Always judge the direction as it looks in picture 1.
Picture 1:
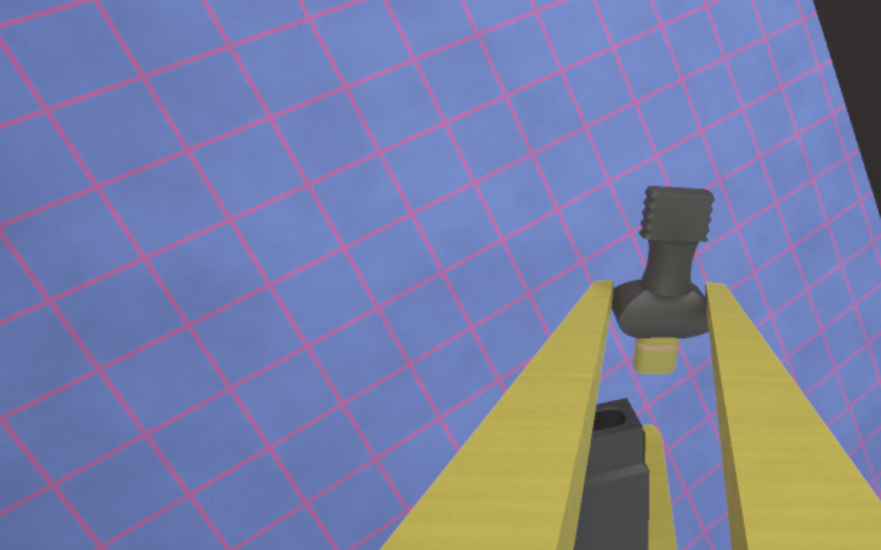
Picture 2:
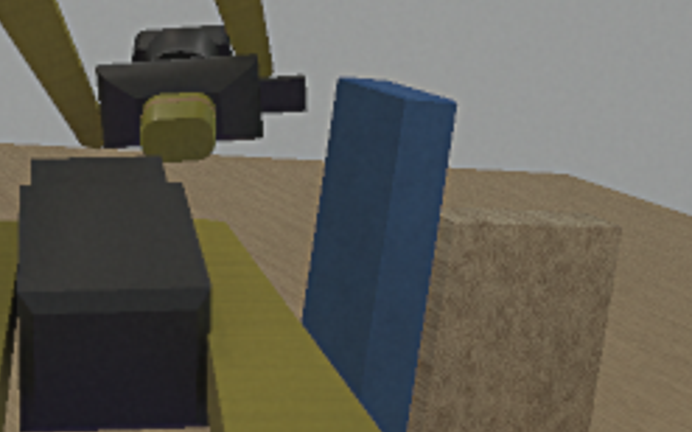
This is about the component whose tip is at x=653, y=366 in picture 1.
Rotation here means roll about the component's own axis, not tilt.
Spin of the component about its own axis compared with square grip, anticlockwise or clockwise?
anticlockwise

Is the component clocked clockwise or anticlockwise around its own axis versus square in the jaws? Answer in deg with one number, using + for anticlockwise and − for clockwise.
+16
